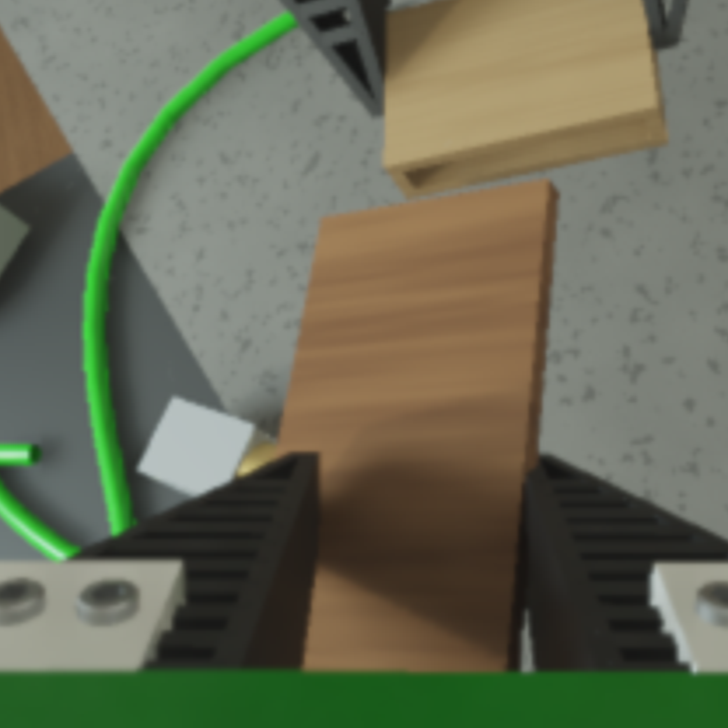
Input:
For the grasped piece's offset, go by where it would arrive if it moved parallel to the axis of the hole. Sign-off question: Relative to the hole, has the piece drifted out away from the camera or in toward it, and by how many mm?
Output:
In toward the camera, 8 mm

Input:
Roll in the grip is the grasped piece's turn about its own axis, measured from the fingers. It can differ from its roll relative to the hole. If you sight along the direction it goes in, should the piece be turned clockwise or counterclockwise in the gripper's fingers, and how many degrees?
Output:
Clockwise, 28.6 degrees

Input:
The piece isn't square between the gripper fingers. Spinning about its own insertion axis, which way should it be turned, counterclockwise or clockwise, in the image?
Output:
clockwise

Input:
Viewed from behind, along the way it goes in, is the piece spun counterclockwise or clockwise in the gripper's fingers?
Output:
counterclockwise

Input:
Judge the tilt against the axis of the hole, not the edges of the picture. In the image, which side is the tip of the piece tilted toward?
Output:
Right

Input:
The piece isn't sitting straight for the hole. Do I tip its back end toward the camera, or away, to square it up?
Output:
Toward

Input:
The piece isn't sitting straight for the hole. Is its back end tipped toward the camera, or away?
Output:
Away

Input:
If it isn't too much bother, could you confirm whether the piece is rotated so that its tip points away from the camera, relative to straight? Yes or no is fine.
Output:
No

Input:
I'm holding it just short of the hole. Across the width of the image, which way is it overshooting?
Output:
To the left.

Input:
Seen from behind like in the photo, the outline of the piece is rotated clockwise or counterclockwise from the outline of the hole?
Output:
counterclockwise

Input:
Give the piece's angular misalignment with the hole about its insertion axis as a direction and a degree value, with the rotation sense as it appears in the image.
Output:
anticlockwise 7.2 deg

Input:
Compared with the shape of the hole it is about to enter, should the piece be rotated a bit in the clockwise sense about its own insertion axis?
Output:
Yes
